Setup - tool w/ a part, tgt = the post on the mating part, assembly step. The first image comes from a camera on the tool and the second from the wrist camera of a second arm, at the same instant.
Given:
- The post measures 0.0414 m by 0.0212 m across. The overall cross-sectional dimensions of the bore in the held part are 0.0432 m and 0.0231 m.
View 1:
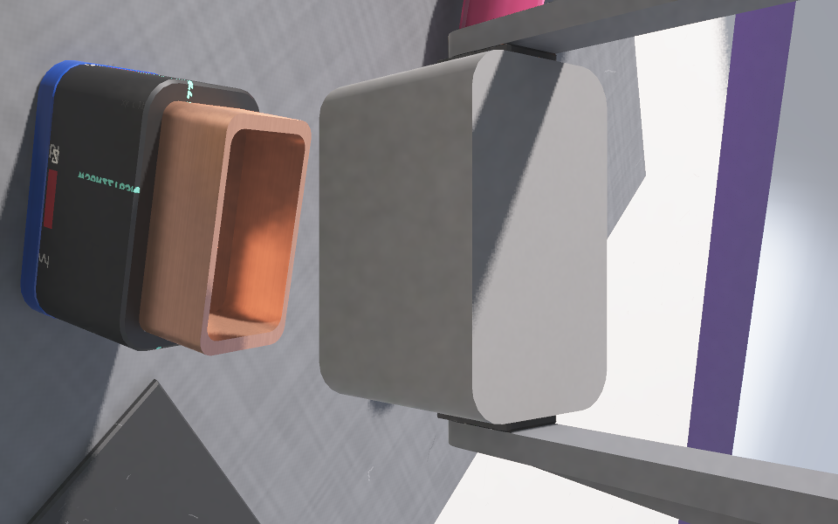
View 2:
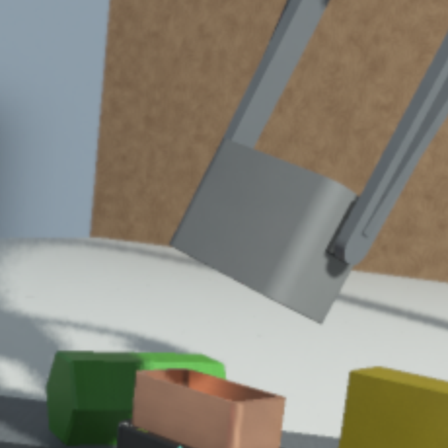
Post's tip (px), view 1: x=257, y=235
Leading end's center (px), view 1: x=387, y=241
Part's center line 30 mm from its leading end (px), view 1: x=531, y=238
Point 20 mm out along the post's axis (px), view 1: x=348, y=261
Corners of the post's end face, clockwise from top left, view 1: x=229, y=111, x=313, y=121, x=282, y=342, x=197, y=358
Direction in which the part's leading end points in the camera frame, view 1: [-0.66, 0.00, 0.75]
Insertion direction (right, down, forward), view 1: [-0.83, -0.22, 0.51]
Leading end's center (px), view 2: x=243, y=283
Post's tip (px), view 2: x=209, y=384
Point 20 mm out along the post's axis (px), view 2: x=217, y=313
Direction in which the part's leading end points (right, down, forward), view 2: [-0.45, 0.88, 0.16]
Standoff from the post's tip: 29 mm
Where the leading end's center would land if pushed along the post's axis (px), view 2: x=230, y=387
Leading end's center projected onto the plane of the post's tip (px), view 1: x=249, y=205
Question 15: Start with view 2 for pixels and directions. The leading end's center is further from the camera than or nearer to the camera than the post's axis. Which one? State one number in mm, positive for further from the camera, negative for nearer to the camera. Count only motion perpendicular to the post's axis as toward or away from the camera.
-1
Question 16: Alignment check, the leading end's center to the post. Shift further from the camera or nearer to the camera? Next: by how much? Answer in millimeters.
Further, 1 mm
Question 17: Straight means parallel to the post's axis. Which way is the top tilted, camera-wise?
Away from the camera.
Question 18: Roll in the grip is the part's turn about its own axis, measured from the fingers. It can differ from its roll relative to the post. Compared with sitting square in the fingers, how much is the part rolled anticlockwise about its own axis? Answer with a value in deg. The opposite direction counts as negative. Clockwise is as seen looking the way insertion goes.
0
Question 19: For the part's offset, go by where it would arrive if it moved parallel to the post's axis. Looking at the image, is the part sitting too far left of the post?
No
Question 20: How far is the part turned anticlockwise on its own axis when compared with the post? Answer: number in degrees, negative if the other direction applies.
-1
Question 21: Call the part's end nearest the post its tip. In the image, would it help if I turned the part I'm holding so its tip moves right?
Yes
